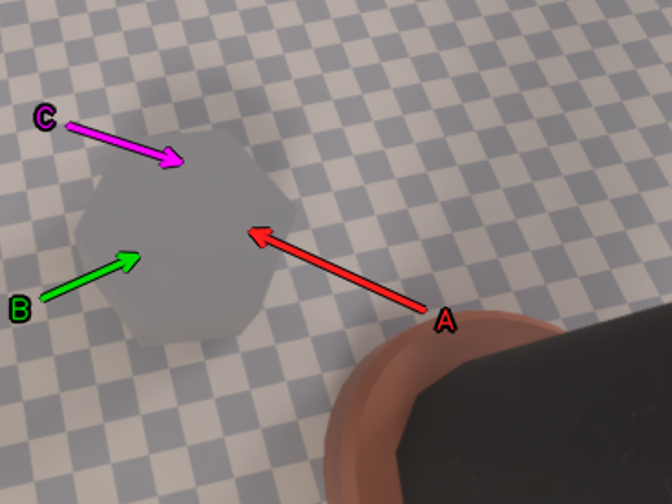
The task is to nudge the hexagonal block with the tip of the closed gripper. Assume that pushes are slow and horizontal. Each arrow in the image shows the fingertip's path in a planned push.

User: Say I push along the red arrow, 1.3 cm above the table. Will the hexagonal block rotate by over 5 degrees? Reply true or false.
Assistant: true
